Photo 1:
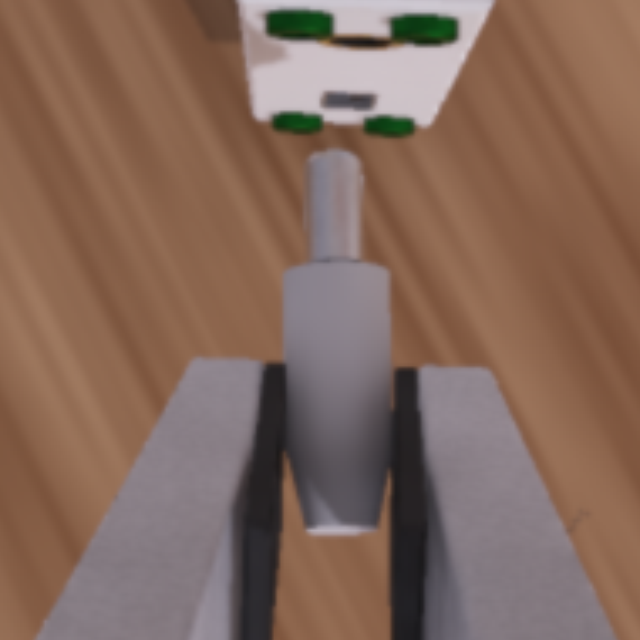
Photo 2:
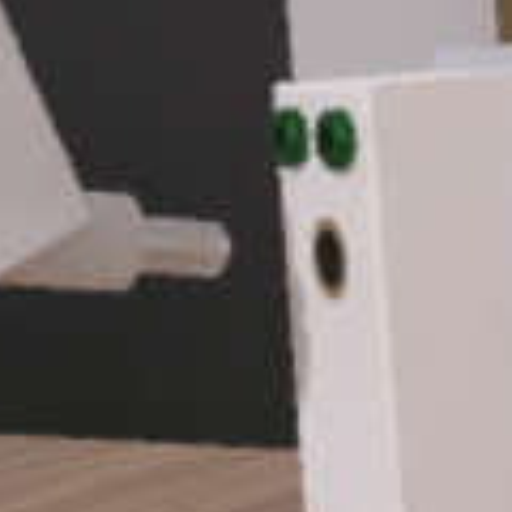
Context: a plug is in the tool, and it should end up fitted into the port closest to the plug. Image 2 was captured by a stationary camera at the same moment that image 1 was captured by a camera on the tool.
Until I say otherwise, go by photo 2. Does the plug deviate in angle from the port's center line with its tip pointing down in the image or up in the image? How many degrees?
9.2° down
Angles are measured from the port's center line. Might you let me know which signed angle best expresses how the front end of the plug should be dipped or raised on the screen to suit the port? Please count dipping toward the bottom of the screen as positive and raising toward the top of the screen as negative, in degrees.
-9.2°
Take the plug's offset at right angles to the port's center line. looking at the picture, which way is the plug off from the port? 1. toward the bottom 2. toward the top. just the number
2
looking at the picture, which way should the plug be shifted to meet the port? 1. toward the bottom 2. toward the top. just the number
1
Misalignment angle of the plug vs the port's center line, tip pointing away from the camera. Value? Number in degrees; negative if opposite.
4.3
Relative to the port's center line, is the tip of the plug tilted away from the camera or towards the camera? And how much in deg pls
4.3° away
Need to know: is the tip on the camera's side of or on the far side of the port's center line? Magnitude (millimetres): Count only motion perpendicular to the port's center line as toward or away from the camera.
2.1 mm to the far side
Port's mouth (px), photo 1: (360, 42)
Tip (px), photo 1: (332, 156)
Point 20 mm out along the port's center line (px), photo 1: (353, 255)
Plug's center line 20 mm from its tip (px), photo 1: (337, 373)
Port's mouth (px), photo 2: (329, 258)
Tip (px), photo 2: (220, 250)
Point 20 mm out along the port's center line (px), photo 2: (149, 279)
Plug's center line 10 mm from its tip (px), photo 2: (132, 243)
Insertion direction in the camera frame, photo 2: [0.93, -0.03, 0.37]
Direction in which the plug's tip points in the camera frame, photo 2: [0.90, 0.14, 0.41]
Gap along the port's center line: 11.1 mm
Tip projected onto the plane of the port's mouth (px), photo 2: (318, 239)
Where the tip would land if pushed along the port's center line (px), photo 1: (336, 37)
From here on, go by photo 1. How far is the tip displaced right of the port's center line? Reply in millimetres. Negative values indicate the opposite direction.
-2.2
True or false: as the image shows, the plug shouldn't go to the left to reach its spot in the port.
True
